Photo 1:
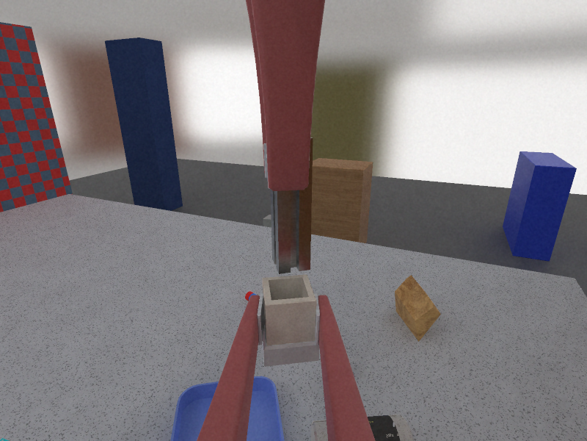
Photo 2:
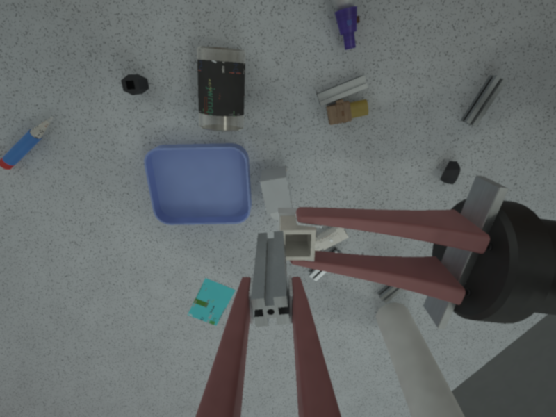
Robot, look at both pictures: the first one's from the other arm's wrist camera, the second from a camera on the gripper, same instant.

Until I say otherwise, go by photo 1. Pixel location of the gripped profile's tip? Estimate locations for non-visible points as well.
(290, 264)

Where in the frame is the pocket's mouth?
(287, 288)

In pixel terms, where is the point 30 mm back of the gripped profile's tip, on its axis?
(290, 205)

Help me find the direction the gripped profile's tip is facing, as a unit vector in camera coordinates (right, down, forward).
[0.00, 0.93, 0.37]

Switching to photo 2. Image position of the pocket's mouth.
(298, 245)

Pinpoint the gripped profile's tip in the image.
(272, 243)

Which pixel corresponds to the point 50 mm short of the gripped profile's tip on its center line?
(271, 296)

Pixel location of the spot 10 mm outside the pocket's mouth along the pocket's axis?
(299, 254)

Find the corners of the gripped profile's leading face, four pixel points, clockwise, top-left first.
(257, 233), (283, 230), (285, 252), (261, 255)

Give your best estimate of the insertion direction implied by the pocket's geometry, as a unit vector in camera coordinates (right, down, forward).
[-0.01, -0.39, 0.92]

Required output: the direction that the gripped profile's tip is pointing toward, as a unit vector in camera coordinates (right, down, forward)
[-0.01, -0.39, 0.92]

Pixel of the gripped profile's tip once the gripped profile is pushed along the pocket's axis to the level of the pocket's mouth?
(272, 240)

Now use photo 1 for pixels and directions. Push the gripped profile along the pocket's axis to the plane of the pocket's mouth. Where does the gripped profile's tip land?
(290, 269)

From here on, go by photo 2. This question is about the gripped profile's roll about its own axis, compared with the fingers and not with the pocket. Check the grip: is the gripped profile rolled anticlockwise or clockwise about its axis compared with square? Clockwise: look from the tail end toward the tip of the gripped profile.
anticlockwise

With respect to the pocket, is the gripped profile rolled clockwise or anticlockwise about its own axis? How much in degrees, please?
anticlockwise, 7°

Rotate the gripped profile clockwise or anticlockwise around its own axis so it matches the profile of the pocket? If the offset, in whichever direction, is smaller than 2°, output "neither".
clockwise

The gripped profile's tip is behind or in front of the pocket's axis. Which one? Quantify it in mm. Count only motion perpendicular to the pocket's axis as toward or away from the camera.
in front, 4.5 mm

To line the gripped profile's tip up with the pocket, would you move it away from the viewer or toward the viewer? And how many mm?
away, 4.5 mm

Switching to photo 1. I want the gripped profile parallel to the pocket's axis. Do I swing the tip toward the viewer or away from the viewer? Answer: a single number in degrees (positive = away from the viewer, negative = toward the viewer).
0
